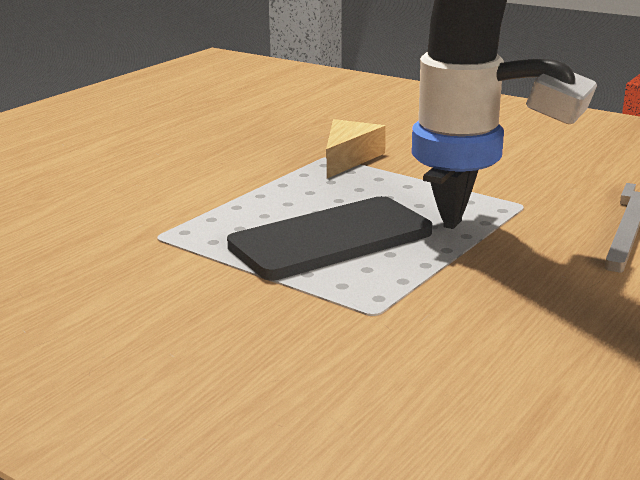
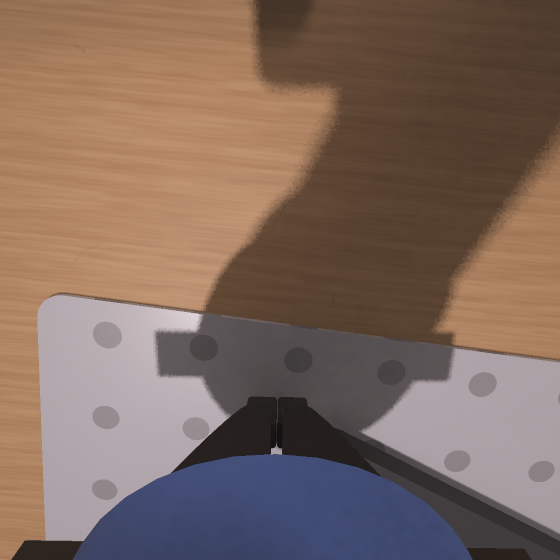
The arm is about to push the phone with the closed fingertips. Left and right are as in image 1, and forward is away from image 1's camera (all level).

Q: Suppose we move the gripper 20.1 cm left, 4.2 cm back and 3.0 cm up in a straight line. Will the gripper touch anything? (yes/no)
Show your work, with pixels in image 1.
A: Path of the gripper's tip: [452, 223] to [213, 214]
Height above the table: 0.6 cm to 3.6 cm
After 1.0 cm, a finger hits the phone at [431, 223].
Answer: yes
